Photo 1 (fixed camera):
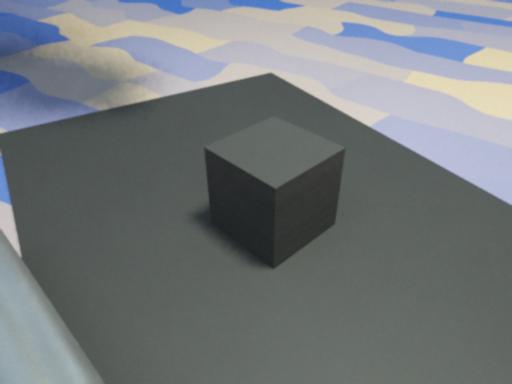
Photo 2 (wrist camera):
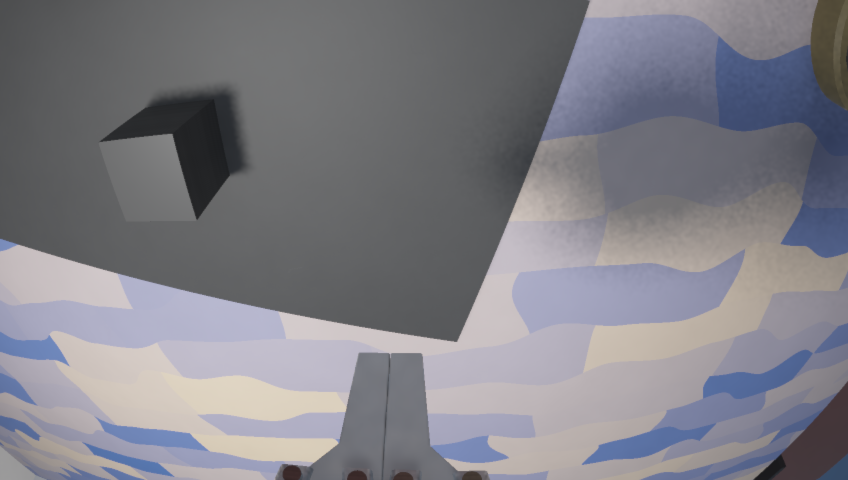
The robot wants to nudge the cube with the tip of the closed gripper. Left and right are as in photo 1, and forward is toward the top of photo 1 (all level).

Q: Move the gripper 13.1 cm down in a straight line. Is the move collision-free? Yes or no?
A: No
